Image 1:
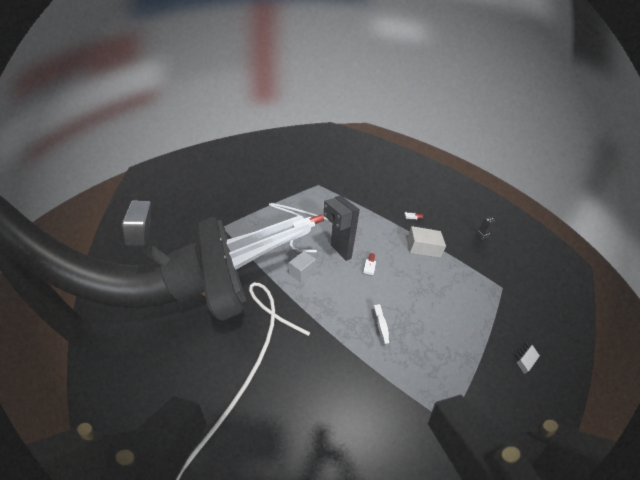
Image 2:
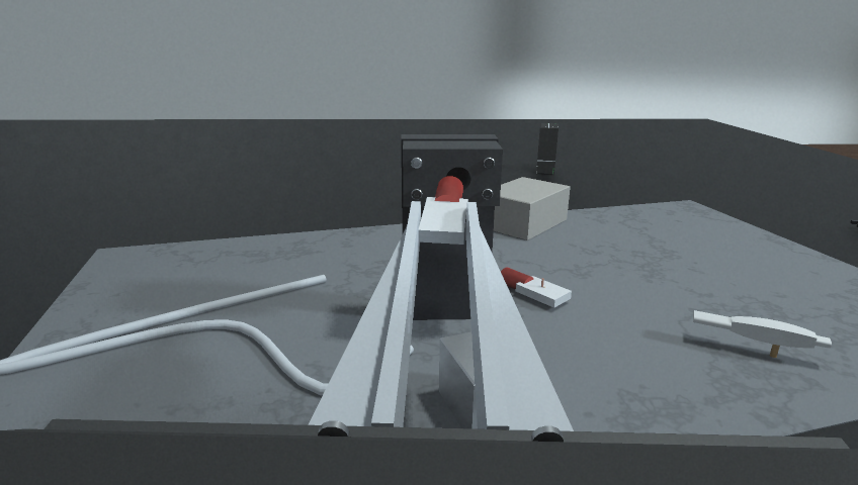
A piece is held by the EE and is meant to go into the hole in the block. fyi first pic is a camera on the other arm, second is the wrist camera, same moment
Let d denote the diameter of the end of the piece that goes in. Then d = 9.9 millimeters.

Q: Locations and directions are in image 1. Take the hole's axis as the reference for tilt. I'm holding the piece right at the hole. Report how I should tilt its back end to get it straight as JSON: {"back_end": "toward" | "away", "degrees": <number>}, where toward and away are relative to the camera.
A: {"back_end": "toward", "degrees": 12}

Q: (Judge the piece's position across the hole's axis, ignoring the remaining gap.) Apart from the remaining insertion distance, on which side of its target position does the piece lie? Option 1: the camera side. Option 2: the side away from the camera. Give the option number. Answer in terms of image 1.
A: 2

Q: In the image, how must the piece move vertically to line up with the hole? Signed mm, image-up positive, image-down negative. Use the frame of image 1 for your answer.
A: -2.9 mm
